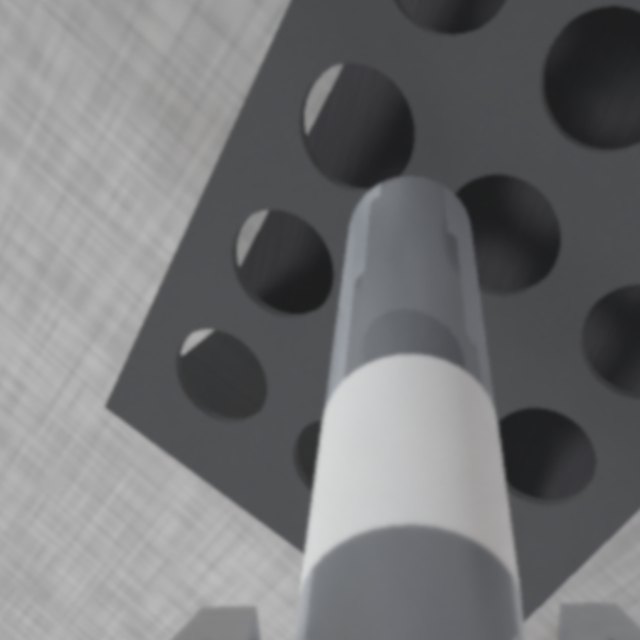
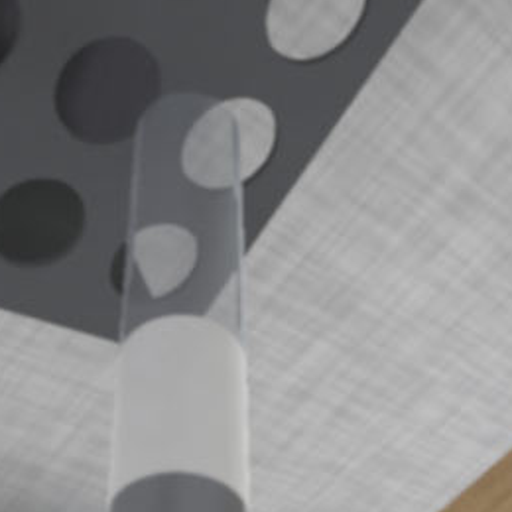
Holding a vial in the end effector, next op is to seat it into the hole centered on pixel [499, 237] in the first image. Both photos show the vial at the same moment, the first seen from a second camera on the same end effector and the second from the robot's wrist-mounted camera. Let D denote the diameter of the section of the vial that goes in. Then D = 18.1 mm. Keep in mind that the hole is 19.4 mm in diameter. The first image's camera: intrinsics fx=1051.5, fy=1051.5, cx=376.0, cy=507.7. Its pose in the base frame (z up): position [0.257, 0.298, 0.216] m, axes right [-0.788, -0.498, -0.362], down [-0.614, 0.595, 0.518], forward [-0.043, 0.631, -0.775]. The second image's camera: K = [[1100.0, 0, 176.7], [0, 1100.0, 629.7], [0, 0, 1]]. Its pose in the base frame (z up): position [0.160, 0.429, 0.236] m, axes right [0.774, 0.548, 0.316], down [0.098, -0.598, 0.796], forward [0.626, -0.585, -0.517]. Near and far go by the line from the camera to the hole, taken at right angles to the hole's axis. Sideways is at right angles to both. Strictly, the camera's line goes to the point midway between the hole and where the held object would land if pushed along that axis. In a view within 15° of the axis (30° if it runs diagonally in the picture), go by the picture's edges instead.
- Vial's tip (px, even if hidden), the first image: [409, 234]
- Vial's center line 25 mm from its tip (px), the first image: [409, 304]
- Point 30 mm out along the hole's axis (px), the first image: [438, 308]
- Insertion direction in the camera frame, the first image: [0.36, -0.52, 0.77]
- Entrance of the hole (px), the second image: [108, 92]
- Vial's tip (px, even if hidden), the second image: [188, 138]
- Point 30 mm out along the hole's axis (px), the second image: [162, 195]
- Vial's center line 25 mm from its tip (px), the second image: [185, 227]
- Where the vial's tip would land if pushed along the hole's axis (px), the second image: [166, 100]
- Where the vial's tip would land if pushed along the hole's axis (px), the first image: [435, 210]

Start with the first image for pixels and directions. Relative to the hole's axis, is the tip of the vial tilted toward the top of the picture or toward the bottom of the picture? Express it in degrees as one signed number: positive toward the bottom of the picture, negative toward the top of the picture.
-1.1

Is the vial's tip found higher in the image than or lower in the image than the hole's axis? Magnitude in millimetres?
3 mm higher
